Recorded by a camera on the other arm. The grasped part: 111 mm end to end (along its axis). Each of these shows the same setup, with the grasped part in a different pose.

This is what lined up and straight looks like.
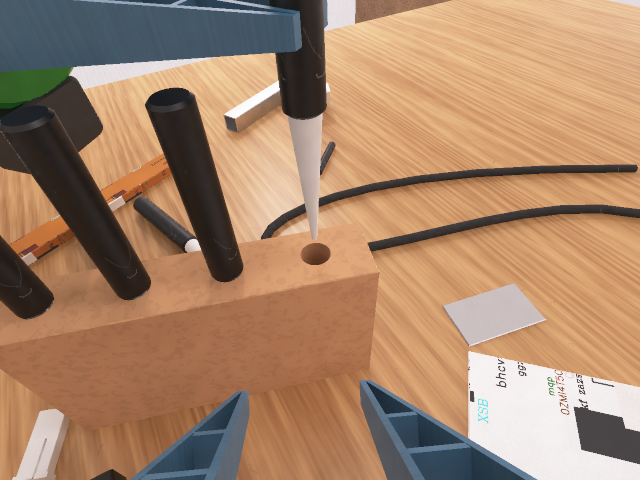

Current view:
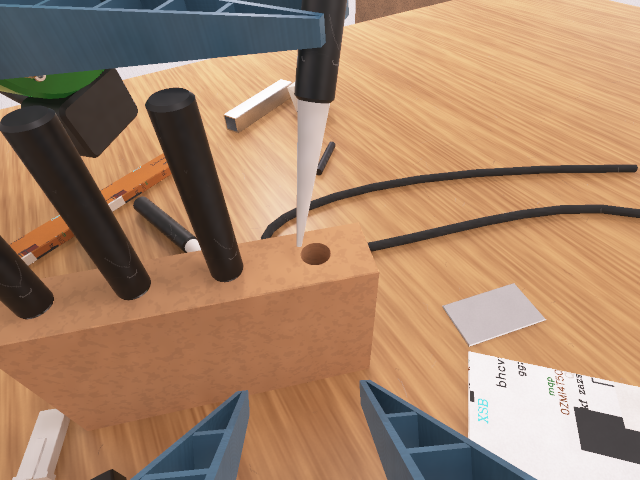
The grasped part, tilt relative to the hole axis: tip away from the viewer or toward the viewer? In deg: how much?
19 degrees toward

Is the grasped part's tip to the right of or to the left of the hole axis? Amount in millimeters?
6 mm left
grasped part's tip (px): (299, 245)
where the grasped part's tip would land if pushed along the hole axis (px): (300, 261)
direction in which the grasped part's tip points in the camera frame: [-0.12, 0.89, 0.44]

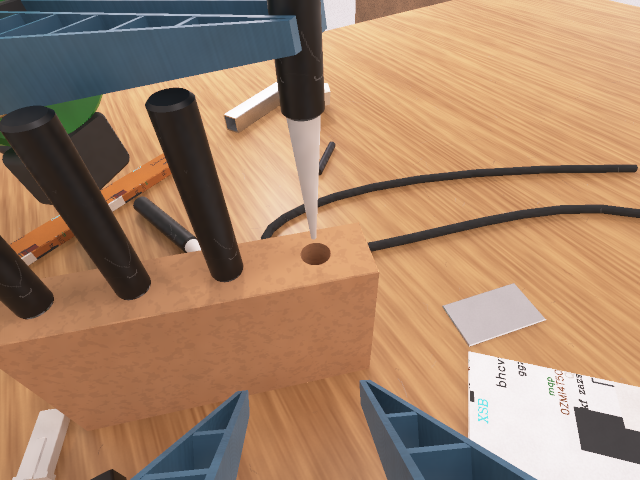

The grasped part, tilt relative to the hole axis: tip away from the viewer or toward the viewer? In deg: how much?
0 degrees

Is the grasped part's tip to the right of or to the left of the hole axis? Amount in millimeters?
0 mm
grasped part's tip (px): (313, 237)
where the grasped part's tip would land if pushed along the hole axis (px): (314, 250)
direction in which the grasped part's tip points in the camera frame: [0.05, 0.70, 0.71]

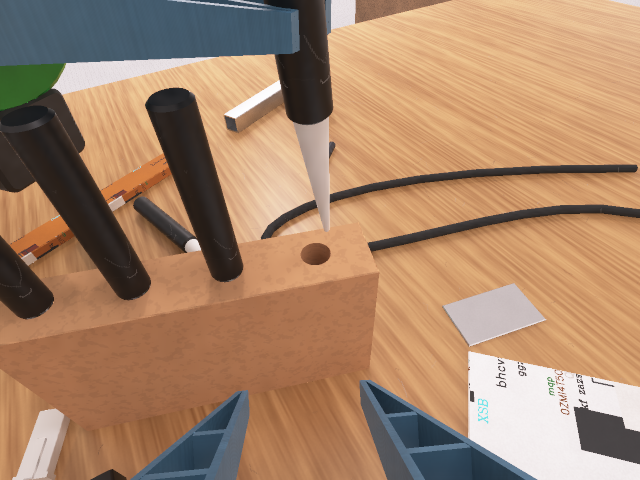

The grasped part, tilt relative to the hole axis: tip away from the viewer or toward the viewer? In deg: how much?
8 degrees away

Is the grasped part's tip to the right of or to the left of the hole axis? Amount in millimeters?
4 mm right
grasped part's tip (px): (326, 229)
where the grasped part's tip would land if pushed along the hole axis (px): (327, 250)
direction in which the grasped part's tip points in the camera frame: [0.10, 0.59, 0.80]

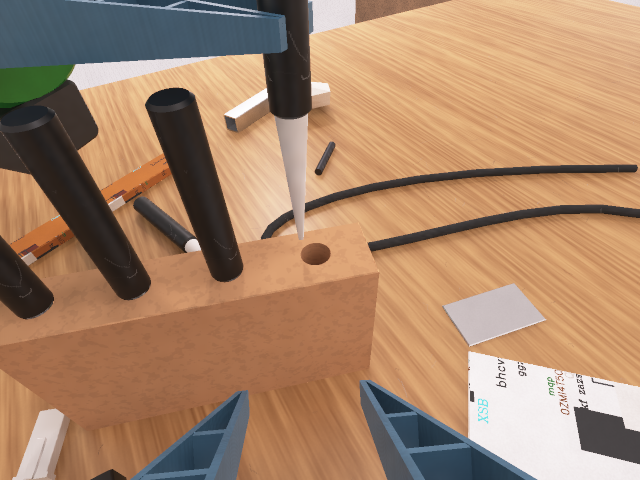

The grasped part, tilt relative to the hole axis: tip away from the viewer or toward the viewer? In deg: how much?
2 degrees toward

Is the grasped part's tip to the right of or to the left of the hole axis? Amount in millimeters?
5 mm left
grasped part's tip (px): (301, 238)
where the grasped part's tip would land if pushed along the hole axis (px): (302, 249)
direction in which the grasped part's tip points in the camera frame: [0.02, 0.73, 0.68]

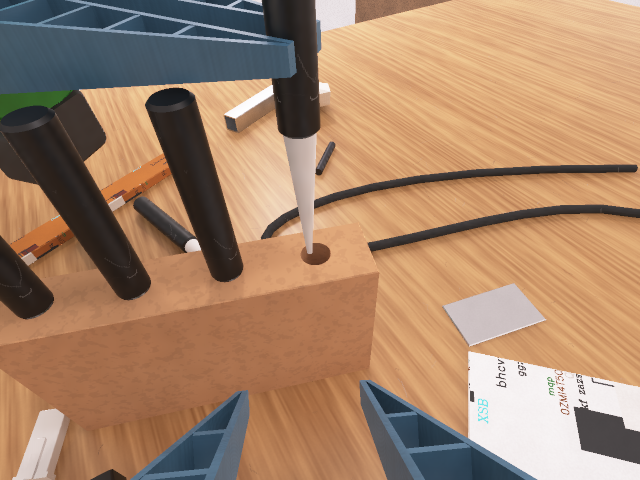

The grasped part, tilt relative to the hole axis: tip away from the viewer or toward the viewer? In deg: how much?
2 degrees toward

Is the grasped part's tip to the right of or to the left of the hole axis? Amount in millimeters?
2 mm left
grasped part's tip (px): (309, 252)
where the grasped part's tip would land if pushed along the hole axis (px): (310, 256)
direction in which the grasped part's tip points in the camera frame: [0.04, 0.73, 0.69]
